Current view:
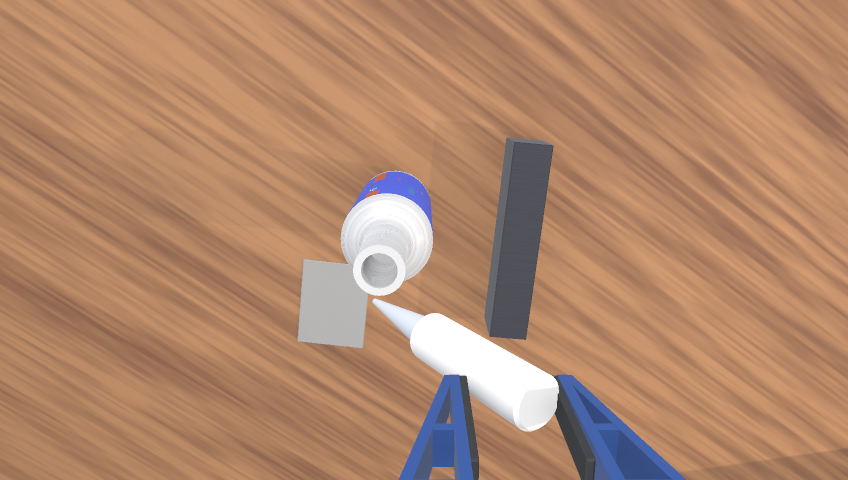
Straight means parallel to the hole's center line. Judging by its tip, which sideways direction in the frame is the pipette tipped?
Left

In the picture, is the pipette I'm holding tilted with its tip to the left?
Yes

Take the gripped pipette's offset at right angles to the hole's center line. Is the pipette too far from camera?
Yes
